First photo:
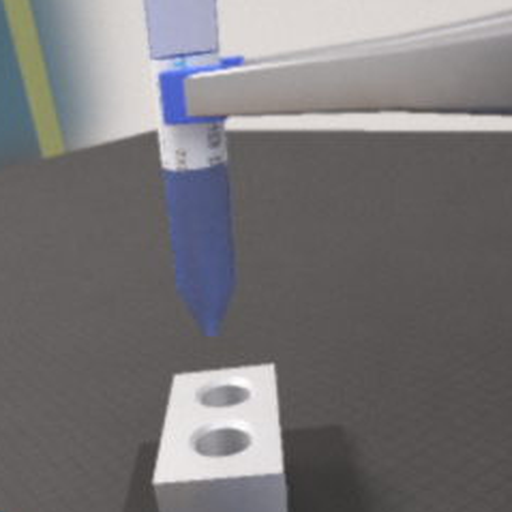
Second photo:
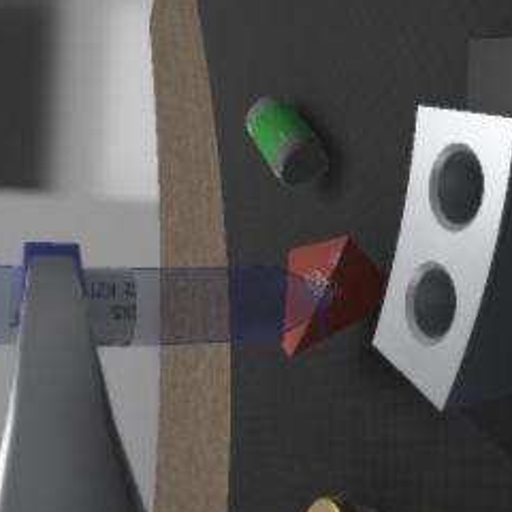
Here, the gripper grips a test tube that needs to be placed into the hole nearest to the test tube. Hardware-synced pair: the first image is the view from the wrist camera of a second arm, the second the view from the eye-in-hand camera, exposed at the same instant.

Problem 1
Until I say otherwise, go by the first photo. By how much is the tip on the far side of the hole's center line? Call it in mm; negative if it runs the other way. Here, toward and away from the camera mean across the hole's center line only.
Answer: 3.7

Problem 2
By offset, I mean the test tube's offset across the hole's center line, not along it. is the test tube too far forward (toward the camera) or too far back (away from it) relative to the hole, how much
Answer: too far back, 3.7 mm

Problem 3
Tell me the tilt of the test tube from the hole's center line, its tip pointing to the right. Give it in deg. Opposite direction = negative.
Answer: -3.0

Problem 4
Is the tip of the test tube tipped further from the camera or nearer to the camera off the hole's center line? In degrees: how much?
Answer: 1.6° further

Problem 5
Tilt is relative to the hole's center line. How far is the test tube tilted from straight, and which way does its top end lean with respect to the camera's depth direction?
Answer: 1.6 degrees, top end toward the camera
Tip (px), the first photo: (210,333)
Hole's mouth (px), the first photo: (222,437)
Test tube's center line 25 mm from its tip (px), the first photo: (203,258)
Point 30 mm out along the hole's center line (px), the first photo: (210,361)
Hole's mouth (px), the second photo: (429,303)
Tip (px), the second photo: (327,297)
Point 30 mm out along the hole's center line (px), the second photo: (348,309)
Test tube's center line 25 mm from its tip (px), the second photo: (241,303)
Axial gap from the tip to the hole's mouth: 37.9 mm
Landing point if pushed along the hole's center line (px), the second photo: (434,292)
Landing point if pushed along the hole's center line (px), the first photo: (224,431)
